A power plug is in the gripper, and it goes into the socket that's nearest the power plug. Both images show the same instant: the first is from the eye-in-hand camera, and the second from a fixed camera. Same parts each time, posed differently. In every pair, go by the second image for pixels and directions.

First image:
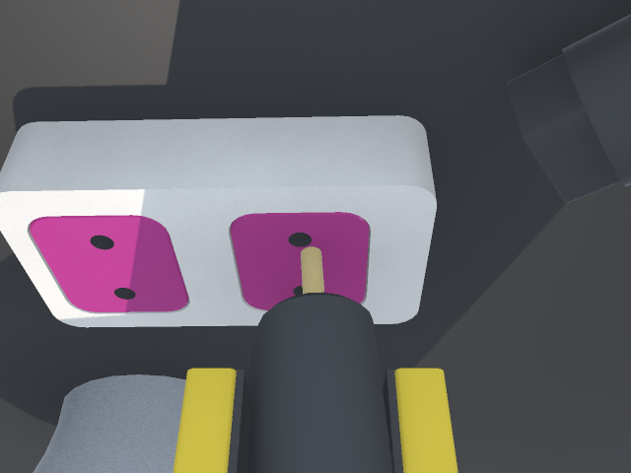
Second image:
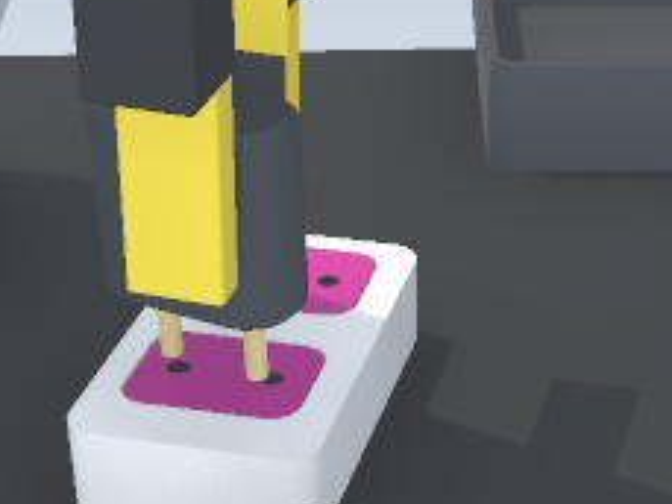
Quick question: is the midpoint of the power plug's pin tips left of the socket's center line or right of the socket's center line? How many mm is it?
1.9 mm left

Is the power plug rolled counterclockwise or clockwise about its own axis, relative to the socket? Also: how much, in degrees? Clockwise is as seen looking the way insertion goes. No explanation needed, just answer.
12 deg clockwise

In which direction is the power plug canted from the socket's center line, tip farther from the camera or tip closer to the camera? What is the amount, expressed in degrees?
3 deg farther

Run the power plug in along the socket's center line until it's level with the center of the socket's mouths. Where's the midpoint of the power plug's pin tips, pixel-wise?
(215, 372)

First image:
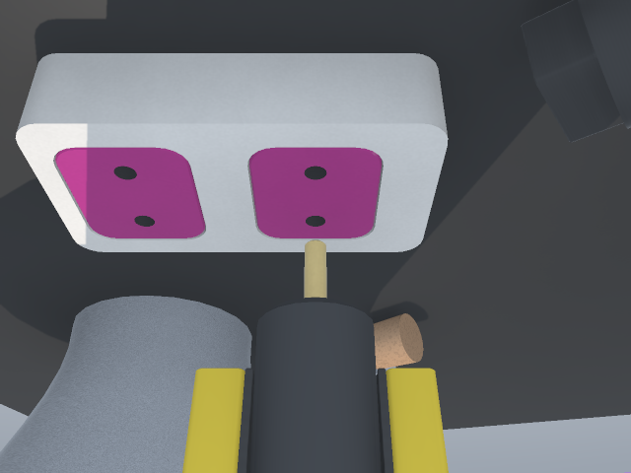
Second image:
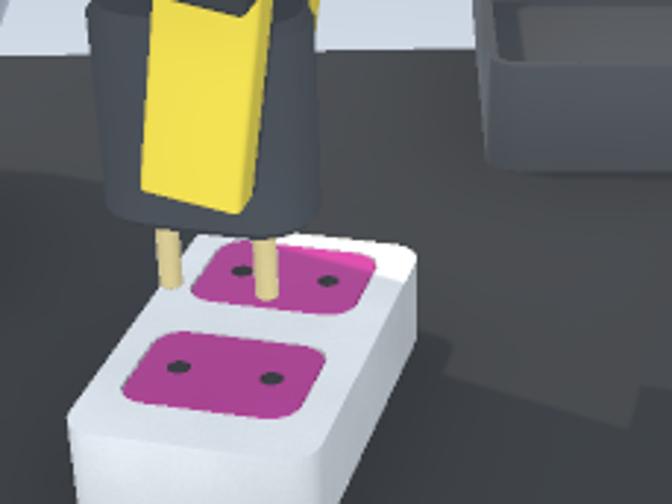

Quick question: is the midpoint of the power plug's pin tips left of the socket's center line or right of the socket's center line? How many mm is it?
0.0 mm

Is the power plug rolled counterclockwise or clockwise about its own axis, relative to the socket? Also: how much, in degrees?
0 deg

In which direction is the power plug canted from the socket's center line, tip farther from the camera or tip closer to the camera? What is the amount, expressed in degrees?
0 deg

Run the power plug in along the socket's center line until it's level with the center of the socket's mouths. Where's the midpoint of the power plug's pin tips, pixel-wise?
(225, 372)

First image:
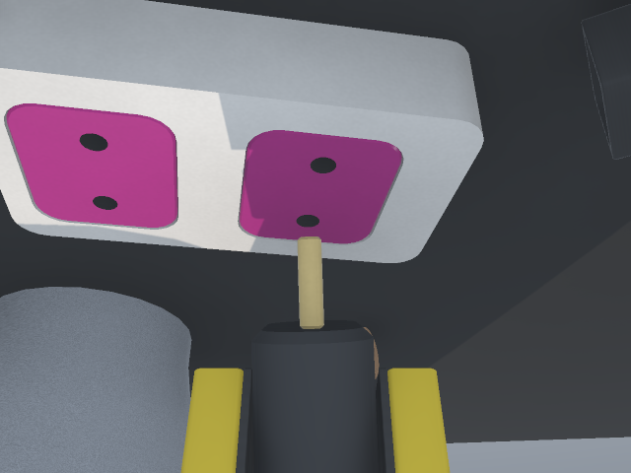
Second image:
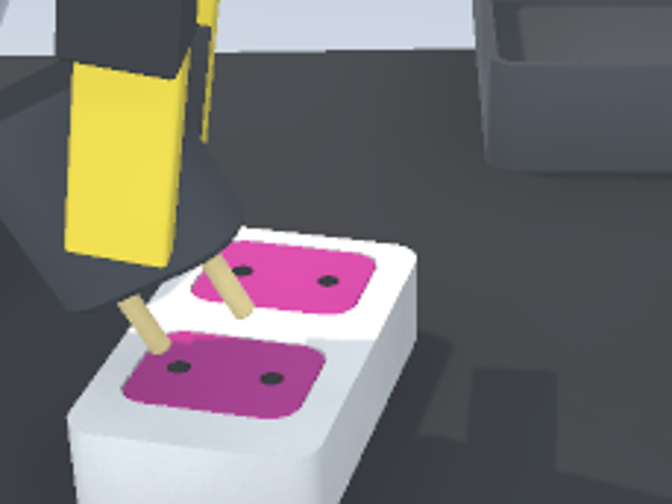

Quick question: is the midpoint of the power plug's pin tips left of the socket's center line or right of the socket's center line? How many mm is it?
3.4 mm left

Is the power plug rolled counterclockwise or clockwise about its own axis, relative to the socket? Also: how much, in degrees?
9 deg counterclockwise

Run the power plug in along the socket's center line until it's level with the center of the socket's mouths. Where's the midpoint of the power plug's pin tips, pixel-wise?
(207, 369)
